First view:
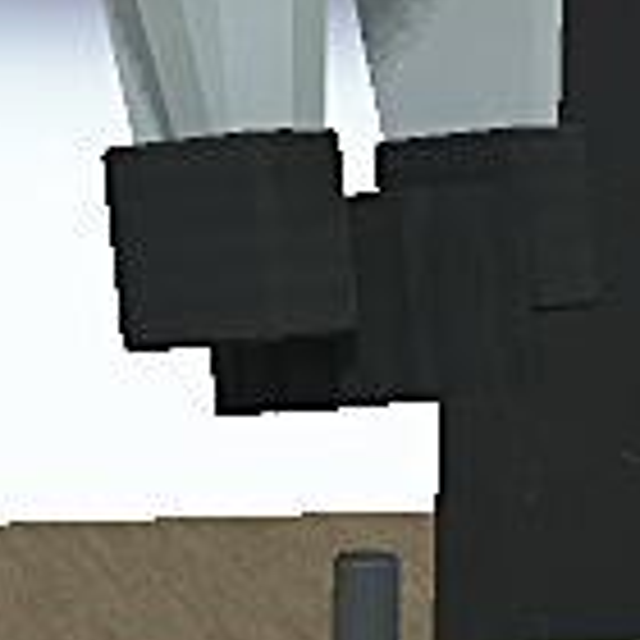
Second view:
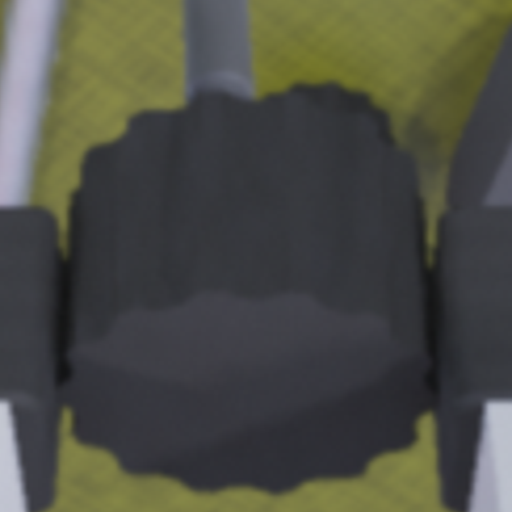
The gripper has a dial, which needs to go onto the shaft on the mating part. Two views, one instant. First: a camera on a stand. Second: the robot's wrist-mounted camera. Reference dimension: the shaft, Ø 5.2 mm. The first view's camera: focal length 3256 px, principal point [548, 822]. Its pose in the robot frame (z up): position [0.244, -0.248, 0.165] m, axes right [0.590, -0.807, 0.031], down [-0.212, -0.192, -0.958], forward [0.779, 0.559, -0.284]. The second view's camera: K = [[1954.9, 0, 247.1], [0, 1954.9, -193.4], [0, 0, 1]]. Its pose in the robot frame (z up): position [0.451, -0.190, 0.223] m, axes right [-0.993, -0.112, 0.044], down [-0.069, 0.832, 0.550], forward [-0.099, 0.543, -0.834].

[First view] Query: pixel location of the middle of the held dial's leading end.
[378, 400]

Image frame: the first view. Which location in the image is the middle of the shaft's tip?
[366, 555]

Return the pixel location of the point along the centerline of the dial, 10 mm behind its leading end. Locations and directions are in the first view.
[365, 267]

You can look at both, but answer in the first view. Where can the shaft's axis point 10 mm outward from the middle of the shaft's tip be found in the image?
[368, 428]

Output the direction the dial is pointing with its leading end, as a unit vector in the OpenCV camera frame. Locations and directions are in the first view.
[0.09, 0.98, 0.17]

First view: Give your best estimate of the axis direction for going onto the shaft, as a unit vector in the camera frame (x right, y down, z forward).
[-0.03, 0.96, 0.28]

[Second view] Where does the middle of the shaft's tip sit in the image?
[219, 100]

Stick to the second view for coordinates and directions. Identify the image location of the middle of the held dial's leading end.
[247, 202]

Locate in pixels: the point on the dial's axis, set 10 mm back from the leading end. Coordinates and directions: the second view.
[247, 327]

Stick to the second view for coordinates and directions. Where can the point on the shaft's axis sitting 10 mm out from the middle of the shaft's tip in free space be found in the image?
[224, 195]

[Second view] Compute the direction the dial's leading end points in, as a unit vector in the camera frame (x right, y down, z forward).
[0.00, -0.68, 0.74]

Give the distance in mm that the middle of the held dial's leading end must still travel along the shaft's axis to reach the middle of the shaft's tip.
12.5 mm

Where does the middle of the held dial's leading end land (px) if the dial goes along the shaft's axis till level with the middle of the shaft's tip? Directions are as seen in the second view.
[240, 82]

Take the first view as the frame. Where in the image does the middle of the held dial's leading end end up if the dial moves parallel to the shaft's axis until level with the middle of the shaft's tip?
[375, 562]

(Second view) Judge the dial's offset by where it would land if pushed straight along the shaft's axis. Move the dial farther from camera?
Yes

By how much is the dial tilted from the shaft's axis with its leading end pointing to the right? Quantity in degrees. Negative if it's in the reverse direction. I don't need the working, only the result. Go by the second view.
2.8

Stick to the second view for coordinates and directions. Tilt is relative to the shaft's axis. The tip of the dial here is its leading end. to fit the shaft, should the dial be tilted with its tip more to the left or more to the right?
left

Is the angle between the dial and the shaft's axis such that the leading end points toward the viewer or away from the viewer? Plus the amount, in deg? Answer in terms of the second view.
toward, 9.1°

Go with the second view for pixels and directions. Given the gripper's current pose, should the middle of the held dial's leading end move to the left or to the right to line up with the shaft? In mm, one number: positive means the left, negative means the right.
1.6

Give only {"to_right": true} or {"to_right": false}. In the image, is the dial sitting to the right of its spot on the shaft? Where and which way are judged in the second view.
{"to_right": true}

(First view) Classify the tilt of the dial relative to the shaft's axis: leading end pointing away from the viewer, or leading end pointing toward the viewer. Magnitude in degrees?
toward, 7.1°

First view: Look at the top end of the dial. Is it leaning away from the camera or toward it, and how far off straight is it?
Away from the camera, 7.1 degrees
